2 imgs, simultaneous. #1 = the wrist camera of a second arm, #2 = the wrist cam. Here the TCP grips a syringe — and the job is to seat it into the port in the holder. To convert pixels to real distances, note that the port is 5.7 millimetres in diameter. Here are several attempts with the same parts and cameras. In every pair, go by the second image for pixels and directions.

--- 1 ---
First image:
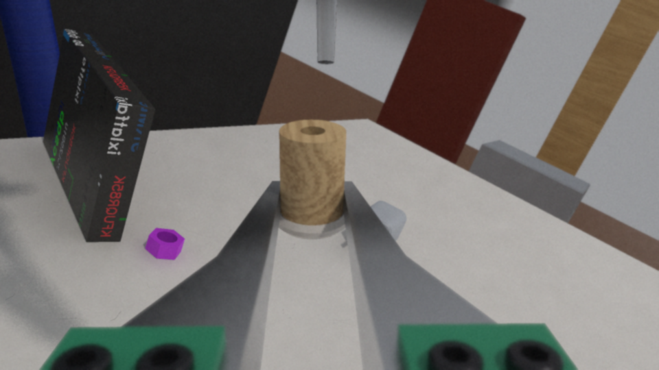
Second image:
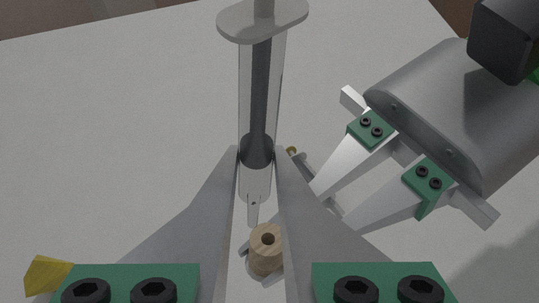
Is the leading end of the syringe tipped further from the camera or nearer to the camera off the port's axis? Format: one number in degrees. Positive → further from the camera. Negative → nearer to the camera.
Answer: 0

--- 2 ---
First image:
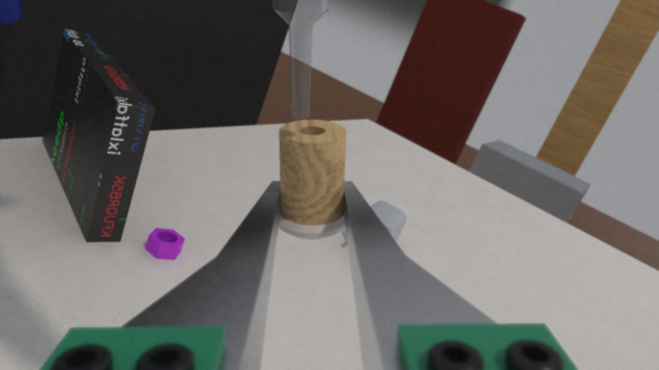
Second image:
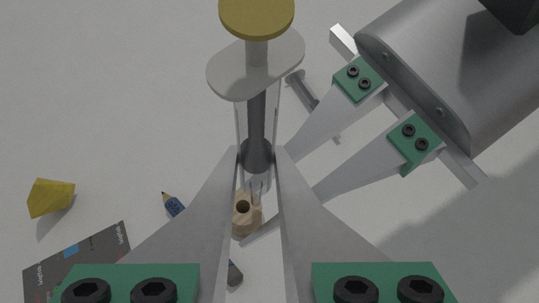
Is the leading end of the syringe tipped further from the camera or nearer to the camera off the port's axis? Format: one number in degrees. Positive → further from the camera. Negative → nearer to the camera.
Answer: 0

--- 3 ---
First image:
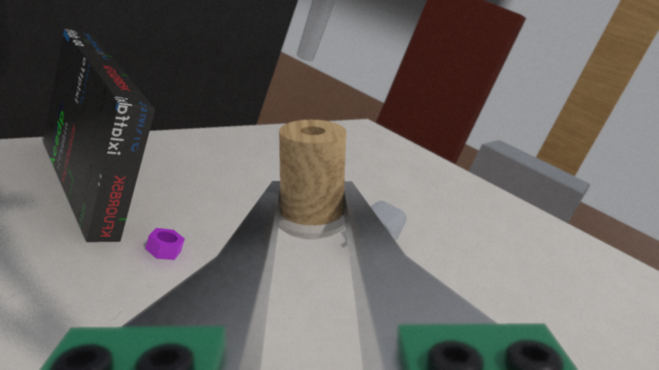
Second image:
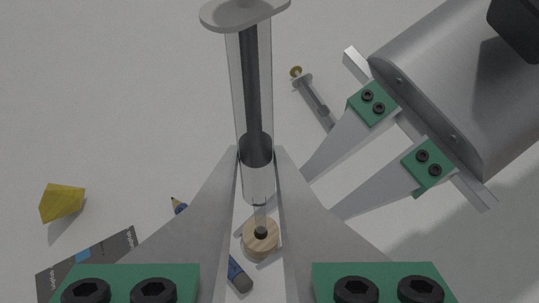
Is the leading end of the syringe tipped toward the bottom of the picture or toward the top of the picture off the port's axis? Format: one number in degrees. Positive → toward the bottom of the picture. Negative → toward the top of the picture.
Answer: +19

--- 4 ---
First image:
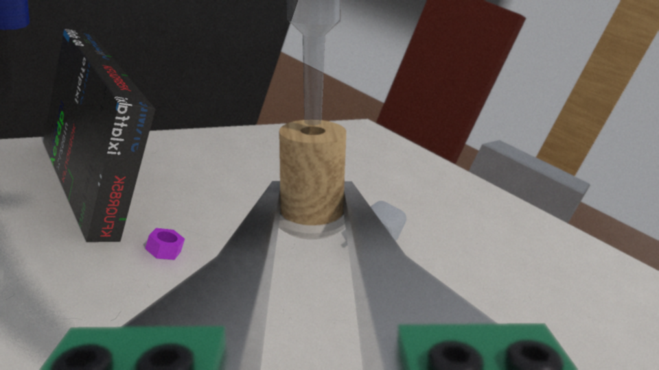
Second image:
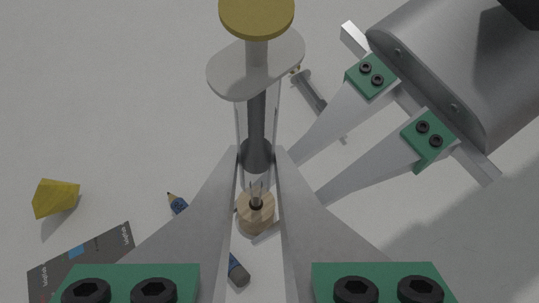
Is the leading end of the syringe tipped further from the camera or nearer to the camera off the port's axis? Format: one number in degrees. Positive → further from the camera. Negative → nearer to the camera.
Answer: 0

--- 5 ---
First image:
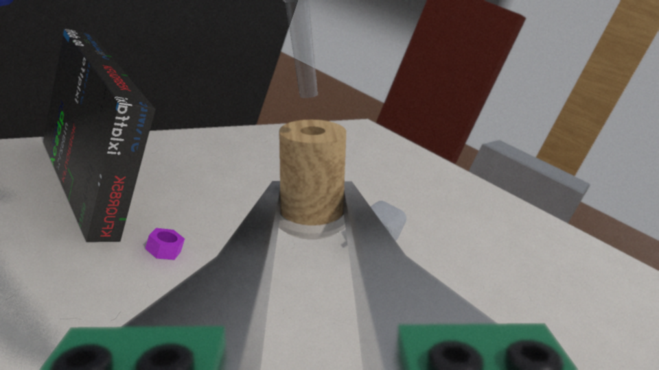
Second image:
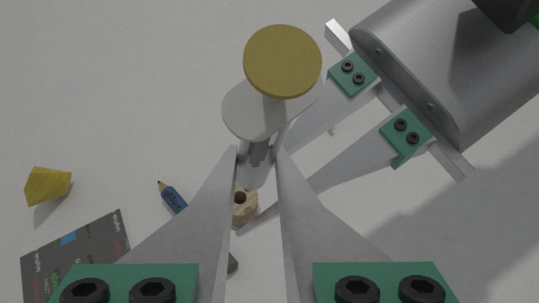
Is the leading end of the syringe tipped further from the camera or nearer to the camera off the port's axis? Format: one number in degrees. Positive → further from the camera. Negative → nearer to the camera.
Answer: +7
